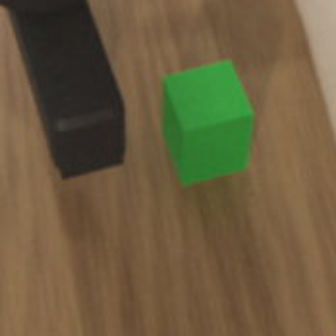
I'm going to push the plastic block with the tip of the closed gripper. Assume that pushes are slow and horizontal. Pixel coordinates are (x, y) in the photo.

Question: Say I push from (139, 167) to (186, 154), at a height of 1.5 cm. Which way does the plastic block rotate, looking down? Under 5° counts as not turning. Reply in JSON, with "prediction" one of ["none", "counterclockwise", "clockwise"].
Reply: {"prediction": "counterclockwise"}
